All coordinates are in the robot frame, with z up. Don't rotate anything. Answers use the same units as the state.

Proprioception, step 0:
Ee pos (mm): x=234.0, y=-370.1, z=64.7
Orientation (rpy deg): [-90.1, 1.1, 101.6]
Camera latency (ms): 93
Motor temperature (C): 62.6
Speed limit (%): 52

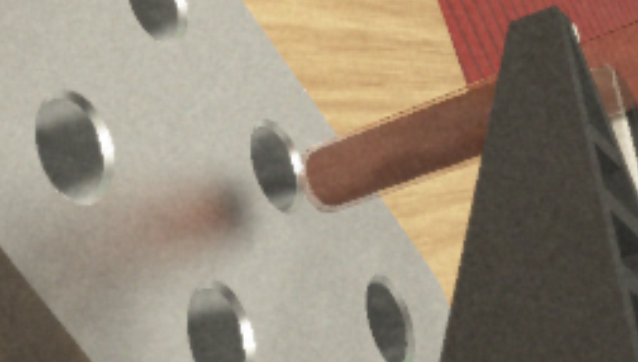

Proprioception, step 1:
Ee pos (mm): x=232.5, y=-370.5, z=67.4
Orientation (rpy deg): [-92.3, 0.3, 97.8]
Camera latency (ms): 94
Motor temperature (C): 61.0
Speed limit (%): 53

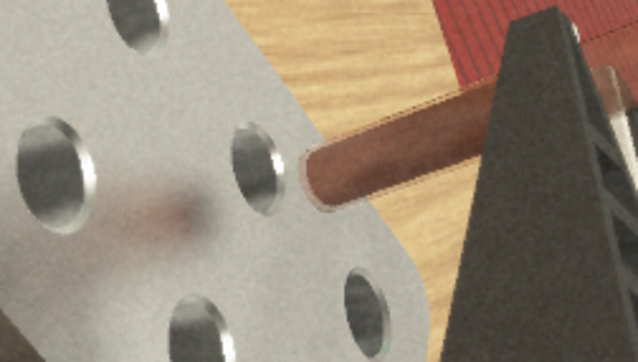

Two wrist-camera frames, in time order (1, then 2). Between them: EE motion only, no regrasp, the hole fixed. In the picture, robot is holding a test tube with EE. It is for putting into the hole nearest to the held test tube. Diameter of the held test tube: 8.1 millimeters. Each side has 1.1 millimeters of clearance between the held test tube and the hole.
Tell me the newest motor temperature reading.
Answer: 61.0 C

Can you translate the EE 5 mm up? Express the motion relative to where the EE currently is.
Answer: x=0.0, y=0.0, z=5.0

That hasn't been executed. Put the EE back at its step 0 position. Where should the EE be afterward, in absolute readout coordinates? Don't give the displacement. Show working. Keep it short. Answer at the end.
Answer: Now at x=232.5, y=-370.5, z=67.4
Move by x=1.5, y=0.4, z=-2.7
x: 232.5 + 1.5 = 234.0
y: -370.5 + 0.4 = -370.1
z: 67.4 - 2.7 = 64.7
So: x=234.0, y=-370.1, z=64.7
